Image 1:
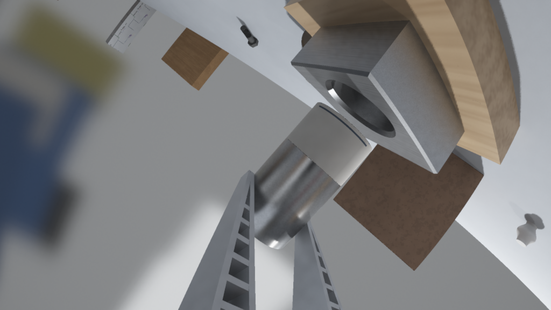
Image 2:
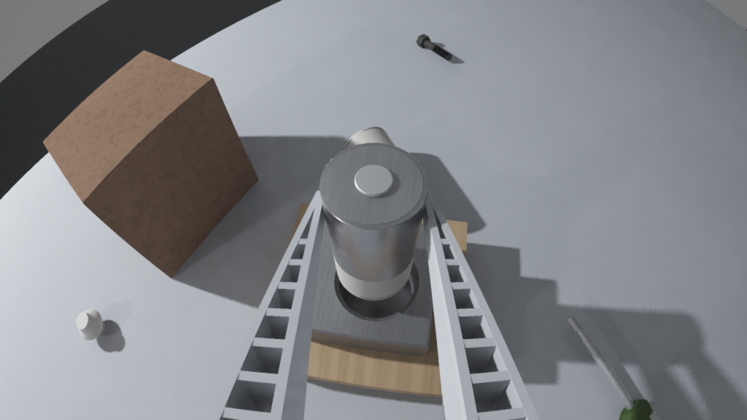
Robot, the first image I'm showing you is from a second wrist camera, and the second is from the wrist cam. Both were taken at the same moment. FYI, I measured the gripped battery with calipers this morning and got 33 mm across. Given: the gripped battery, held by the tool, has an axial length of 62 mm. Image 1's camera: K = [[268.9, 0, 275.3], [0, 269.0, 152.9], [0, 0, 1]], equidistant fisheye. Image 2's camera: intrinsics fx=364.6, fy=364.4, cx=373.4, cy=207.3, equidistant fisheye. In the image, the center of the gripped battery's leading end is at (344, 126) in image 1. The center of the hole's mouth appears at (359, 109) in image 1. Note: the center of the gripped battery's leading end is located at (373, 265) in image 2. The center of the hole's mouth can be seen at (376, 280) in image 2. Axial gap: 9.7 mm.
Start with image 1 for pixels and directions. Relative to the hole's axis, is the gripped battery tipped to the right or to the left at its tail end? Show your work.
Tip at (344, 126)
50 mm back along its center line: (272, 207)
If it were straight, that would be at (275, 210)
The difference has a component of 4.4 px to the left
At about 2.16 px/mm, that's 4.4 / 2.16 = 2.0 mm
Its tail end leans asin(2.0 / 50) = 2° that way, so its tip points to the right
=> left
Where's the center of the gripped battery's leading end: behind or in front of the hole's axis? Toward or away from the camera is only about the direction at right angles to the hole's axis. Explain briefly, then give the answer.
Image 1: tip at (344, 126), hole at (359, 109)
Image 2: tip at (373, 265), hole at (376, 280)
Let g be the gap along the axis, d the offset away from image 1's camera, and s the offset to the right in image 1
s ≈ -0.8 mm
In image 1 it looks 10.2 mm out along the axis: 0.97 g + 0.26 d = 10.2
In image 2 it looks 6.6 mm out along the axis: 0.35 g + 0.85 d - 0.39 s = 6.6
Solving: g = 9.6 mm, d = 3.4 mm
=> behind
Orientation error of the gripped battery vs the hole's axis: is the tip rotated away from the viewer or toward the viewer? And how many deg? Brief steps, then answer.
Tip at (344, 126)
50 mm back along its center line: (272, 207)
If it were straight, that would be at (275, 210)
The difference has a component of 0.3 px away from the viewer
At about 0.48 px/mm, that's 0.3 / 0.48 = 0.6 mm
Its tail end leans asin(0.6 / 50) = 1° that way, so its tip points toward the viewer
=> toward, 1 degree
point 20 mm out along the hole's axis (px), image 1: (332, 144)
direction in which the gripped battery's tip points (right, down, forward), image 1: [0.66, -0.75, -0.08]
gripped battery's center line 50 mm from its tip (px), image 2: (373, 202)
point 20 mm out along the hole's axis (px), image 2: (375, 263)
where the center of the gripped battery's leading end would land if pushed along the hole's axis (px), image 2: (374, 273)
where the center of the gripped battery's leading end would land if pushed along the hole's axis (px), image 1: (357, 110)
